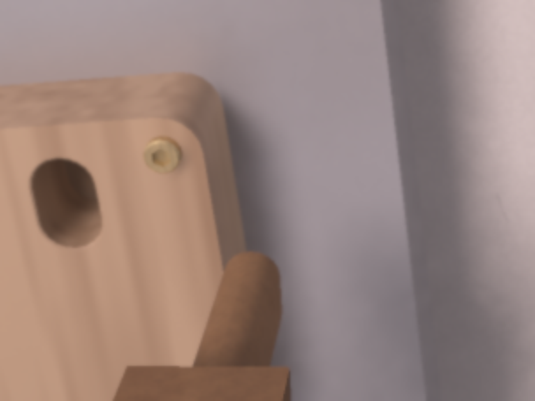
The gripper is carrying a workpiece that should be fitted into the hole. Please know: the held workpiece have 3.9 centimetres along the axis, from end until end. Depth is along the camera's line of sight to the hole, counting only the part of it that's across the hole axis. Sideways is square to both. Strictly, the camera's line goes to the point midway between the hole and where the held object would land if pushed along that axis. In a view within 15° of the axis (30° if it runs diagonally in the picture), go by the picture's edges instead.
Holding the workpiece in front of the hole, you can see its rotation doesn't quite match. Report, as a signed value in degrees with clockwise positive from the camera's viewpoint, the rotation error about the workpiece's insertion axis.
+5 degrees
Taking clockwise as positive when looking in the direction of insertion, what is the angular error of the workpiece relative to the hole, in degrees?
5°
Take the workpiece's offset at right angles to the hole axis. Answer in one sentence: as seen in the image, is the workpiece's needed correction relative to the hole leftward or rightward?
Its needed correction is leftward.
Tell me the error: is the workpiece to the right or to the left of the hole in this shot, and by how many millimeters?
To the right, 28.2 millimeters
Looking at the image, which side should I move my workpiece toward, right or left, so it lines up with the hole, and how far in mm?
Left, 28.2 mm
